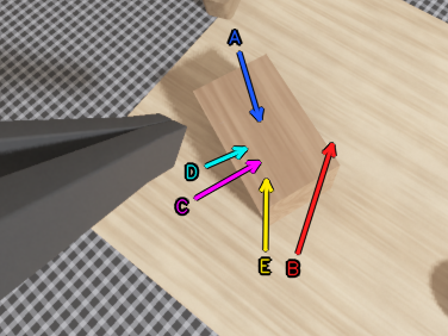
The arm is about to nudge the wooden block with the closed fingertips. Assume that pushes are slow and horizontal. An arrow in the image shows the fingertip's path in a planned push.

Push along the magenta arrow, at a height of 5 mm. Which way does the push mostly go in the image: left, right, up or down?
right

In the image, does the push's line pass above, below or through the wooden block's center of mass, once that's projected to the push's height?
Through it

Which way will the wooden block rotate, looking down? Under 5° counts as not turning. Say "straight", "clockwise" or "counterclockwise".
straight
